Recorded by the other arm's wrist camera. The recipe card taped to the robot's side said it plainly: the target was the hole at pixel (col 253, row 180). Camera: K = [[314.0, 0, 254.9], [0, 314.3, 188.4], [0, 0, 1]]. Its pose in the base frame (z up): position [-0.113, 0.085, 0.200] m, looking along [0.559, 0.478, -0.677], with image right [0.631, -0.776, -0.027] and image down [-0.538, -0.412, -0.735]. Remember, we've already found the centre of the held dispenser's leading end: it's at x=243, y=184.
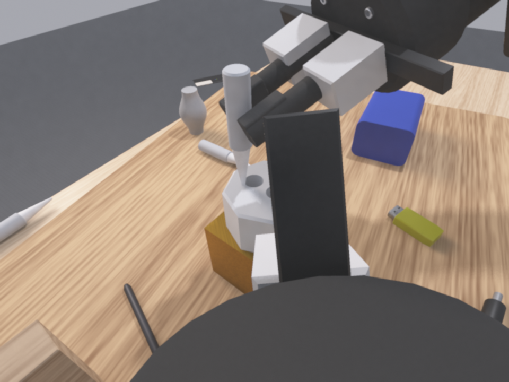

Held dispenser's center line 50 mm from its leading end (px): x=238, y=114
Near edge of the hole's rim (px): x=254, y=187
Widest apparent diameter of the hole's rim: 19 px
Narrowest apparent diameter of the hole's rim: 13 px
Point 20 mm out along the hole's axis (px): x=252, y=155
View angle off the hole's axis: 49°
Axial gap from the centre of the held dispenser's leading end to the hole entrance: 0 mm
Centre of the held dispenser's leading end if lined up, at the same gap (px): x=253, y=180
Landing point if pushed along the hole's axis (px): x=243, y=184

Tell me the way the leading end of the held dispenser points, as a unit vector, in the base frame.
[0.00, 0.01, -1.00]

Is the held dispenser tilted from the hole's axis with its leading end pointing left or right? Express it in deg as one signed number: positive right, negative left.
0

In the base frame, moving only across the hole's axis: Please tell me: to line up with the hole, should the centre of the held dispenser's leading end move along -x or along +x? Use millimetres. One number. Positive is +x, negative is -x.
7

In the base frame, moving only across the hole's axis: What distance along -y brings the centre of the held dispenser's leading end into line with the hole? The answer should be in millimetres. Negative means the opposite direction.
3

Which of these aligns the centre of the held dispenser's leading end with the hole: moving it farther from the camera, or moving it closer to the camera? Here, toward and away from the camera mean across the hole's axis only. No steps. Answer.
Farther

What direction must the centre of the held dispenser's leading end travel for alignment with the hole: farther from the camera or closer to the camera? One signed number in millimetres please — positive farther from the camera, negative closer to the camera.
3

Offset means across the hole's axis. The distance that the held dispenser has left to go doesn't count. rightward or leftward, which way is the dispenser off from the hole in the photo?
leftward

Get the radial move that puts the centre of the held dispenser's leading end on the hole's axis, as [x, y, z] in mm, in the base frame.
[7.0, -2.9, 0.0]

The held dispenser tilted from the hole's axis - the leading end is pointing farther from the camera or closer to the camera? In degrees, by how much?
Farther, 1°
